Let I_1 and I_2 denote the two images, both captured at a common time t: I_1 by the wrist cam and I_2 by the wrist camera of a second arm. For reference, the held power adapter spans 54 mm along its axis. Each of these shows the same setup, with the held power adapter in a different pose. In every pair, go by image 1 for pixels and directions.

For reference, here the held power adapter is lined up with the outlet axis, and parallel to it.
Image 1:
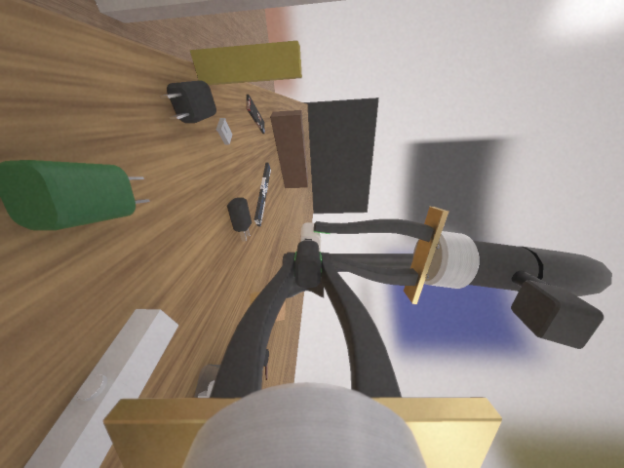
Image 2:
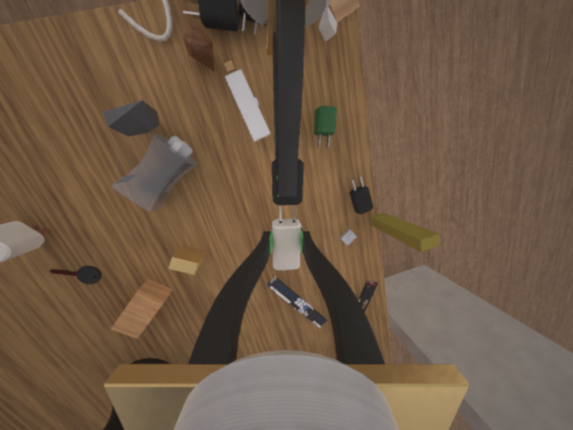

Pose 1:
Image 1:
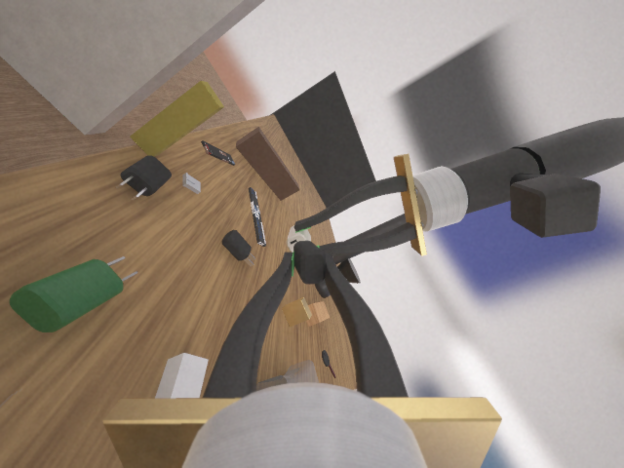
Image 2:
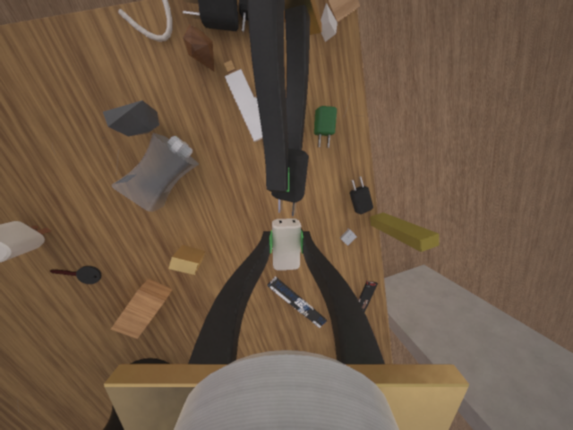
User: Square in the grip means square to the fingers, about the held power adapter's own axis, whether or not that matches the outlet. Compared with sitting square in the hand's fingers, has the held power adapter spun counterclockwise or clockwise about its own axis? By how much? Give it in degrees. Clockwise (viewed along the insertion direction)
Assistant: Counterclockwise, 0.9°
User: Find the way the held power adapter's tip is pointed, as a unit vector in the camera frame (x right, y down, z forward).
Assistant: [-0.25, -0.18, 0.95]

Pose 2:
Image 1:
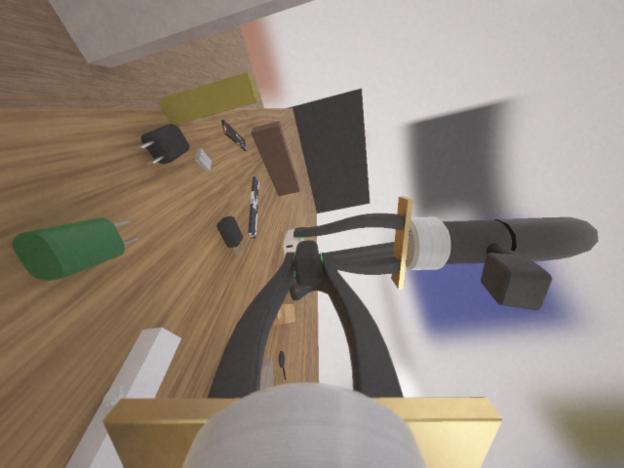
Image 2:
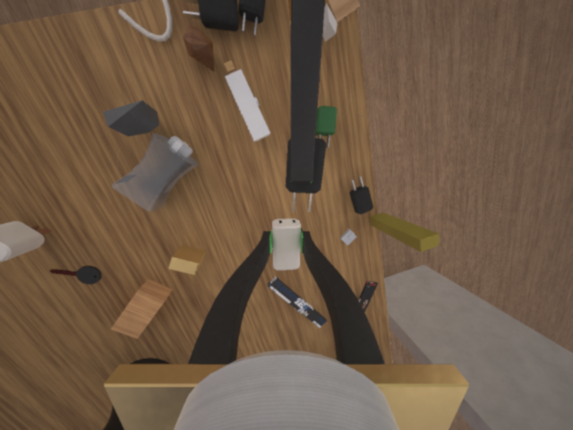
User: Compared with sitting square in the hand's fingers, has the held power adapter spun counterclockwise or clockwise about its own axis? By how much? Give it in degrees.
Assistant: Counterclockwise, 6.9°
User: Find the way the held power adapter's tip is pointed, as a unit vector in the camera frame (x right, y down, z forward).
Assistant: [-0.01, -0.25, 0.97]
